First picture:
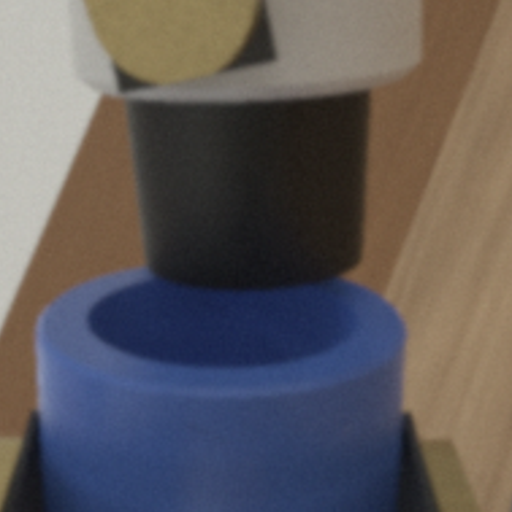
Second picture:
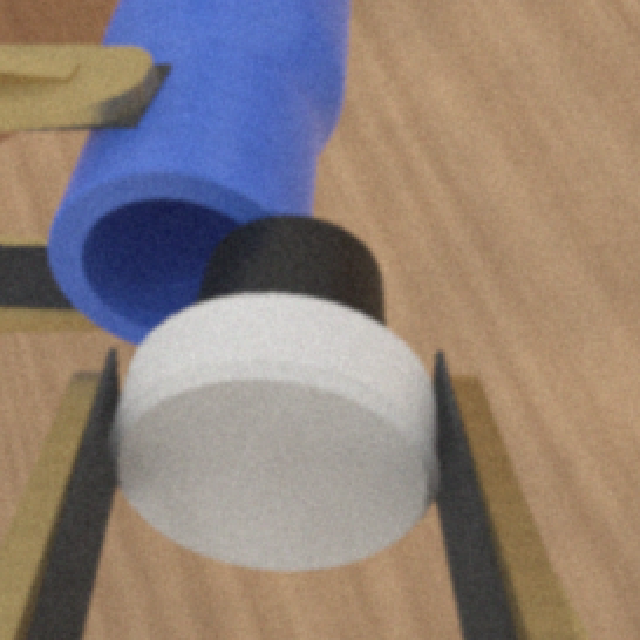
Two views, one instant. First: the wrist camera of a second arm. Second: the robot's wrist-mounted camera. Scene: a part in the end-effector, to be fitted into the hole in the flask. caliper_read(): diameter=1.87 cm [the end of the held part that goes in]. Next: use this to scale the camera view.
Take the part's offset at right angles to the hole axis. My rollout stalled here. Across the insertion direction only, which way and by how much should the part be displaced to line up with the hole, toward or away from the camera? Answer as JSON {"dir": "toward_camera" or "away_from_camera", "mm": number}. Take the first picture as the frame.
{"dir": "toward_camera", "mm": 11.5}

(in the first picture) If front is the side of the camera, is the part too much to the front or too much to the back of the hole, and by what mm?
Too much to the back, 11.5 mm.

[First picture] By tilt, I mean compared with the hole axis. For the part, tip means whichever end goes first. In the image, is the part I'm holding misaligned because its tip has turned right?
Yes

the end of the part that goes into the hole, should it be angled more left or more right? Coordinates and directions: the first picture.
left

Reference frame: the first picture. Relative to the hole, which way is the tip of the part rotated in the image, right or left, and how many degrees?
Right, 3 degrees

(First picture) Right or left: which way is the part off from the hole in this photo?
It's off to the right.
